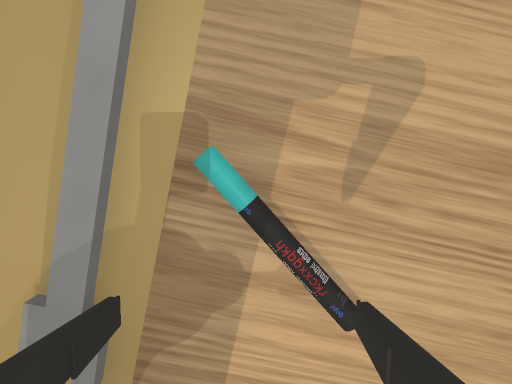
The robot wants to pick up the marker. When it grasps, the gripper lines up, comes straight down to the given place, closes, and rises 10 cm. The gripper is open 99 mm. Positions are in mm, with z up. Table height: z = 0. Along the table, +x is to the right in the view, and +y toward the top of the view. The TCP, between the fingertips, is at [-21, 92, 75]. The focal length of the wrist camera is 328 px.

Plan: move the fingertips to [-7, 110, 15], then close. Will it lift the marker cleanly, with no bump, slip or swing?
No

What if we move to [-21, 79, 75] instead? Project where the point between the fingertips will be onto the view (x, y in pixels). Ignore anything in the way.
[237, 341]
